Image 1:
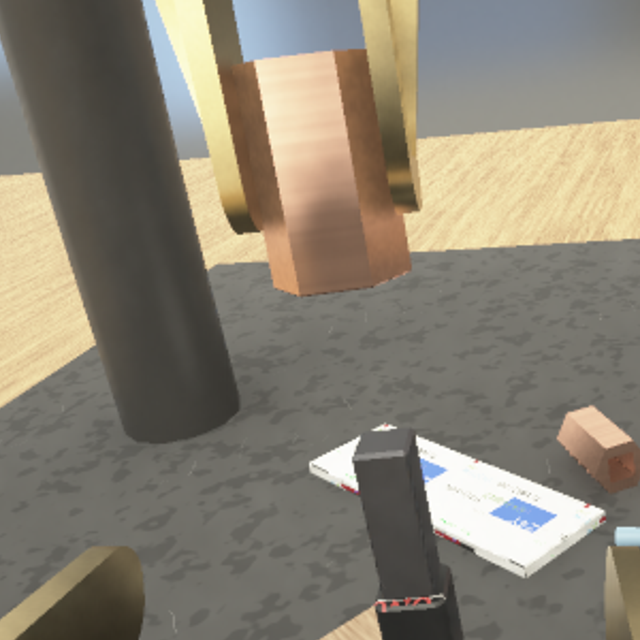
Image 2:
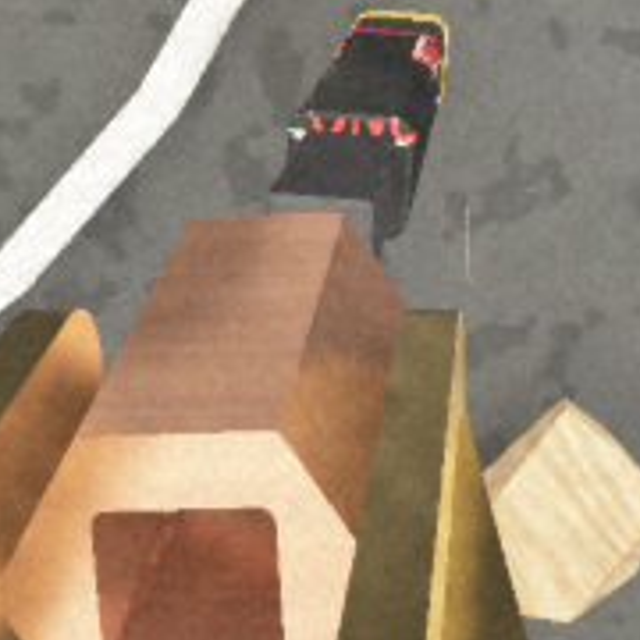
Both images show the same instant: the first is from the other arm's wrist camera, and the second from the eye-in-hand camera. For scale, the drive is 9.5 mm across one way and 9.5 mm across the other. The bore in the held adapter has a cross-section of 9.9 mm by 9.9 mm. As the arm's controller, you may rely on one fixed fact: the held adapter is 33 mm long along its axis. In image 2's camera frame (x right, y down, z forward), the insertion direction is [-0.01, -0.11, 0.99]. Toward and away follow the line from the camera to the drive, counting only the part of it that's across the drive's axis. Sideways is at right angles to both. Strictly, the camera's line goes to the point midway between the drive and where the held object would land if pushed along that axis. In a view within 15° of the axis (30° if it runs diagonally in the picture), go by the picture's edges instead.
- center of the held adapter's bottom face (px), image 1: [343, 280]
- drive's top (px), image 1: [382, 440]
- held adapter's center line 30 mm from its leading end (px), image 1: [307, 79]
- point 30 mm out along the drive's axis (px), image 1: [347, 272]
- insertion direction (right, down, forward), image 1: [0.12, 0.91, 0.40]
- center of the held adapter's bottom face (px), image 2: [276, 336]
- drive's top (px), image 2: [315, 252]
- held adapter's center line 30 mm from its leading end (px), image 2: [199, 561]
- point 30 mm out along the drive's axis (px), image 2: [267, 362]
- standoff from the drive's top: 29 mm
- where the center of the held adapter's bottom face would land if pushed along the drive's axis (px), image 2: [321, 233]
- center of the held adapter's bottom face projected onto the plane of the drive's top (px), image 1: [378, 445]

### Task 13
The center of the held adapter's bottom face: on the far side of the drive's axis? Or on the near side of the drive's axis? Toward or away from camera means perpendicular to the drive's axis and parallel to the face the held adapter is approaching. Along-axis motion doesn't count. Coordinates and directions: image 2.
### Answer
near side

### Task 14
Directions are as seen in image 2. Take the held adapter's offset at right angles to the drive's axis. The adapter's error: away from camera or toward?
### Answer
Toward the camera.

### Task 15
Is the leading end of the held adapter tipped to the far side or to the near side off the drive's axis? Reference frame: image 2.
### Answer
near side

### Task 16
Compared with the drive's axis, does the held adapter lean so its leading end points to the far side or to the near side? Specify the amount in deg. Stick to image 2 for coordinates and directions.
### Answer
near side, 6°

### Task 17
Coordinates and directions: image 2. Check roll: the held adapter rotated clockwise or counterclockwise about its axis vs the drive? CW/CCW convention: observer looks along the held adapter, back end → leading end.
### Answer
counterclockwise
